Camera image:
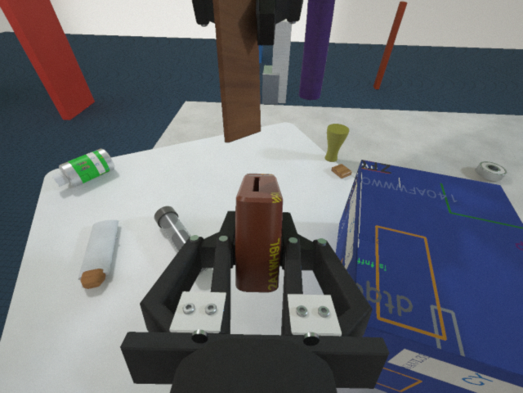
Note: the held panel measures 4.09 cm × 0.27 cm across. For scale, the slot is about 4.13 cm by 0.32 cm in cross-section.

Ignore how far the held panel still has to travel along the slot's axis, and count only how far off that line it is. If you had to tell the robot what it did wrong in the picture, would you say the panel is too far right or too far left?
I'd say it's too far left.
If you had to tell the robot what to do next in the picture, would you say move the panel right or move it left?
I'd say move it right.
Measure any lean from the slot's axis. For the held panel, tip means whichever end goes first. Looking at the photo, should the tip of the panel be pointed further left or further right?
It should be pointed further left.
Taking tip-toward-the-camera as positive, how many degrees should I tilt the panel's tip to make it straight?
7 degrees
